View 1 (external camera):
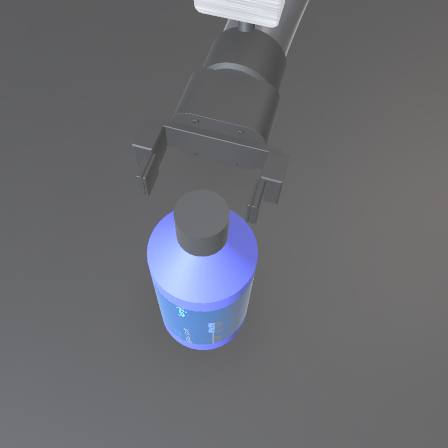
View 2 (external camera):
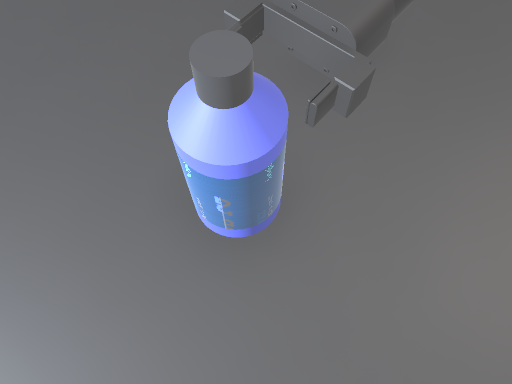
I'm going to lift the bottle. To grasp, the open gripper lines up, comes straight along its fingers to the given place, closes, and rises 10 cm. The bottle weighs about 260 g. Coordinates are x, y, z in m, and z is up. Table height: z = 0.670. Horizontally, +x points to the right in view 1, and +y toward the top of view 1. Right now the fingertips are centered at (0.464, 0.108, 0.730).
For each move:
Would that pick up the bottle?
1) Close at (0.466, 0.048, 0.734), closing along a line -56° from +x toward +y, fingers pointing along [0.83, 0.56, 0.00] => Yes
